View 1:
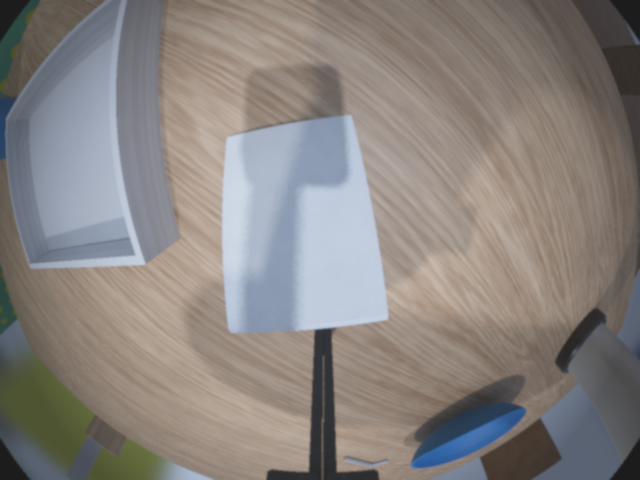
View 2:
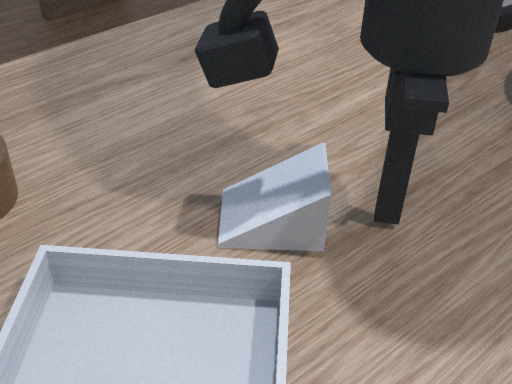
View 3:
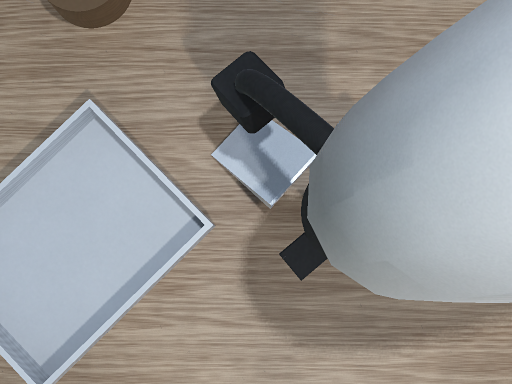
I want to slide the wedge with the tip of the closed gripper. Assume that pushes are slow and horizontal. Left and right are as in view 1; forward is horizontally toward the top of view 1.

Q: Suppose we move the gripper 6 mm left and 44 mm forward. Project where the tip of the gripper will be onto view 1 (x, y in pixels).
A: (308, 257)

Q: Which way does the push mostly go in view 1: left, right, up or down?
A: up

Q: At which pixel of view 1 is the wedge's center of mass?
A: (300, 230)

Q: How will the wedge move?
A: It slides along with almost no turn.
